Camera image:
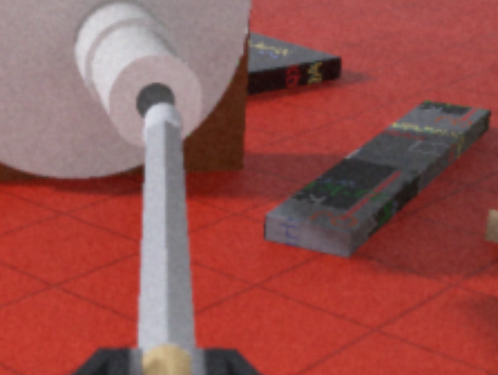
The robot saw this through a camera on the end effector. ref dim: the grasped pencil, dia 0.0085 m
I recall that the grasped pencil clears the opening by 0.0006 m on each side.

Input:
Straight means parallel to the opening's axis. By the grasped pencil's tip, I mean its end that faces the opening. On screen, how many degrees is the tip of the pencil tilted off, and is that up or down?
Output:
2°, down
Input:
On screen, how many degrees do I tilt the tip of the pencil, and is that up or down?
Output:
2°, up
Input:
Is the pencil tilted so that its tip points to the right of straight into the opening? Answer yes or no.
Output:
yes
